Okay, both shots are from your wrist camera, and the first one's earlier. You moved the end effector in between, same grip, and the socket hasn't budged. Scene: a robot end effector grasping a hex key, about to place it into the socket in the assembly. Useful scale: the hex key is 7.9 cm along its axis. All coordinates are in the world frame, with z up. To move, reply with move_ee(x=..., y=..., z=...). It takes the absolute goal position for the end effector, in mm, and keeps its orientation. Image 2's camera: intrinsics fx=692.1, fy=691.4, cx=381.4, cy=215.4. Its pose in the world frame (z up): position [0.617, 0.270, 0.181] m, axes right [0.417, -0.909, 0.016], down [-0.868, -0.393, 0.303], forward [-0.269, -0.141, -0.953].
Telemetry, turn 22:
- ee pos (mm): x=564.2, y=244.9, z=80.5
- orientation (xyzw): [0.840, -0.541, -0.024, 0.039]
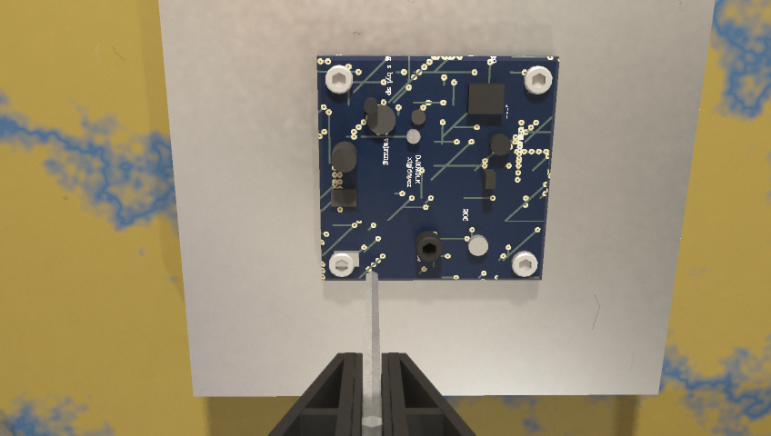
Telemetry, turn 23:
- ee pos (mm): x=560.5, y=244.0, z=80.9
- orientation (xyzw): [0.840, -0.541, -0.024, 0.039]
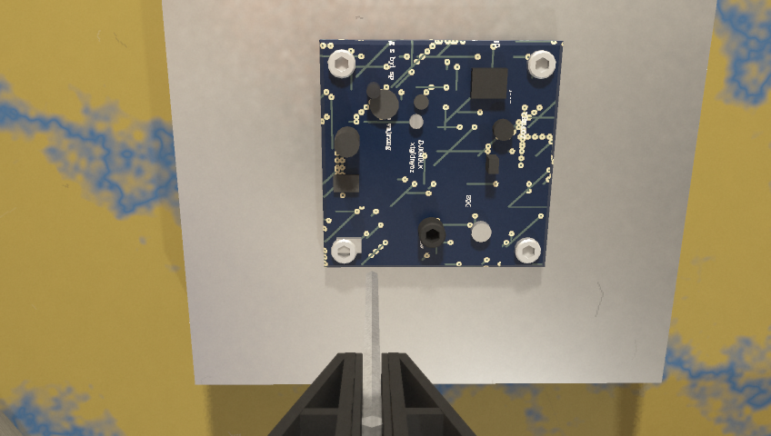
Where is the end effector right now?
x=560.5, y=244.0, z=80.9
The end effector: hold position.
move_ee(x=560.5, y=244.0, z=80.9)
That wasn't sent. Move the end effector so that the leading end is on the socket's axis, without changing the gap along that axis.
move_ee(x=576.5, y=234.2, z=80.9)
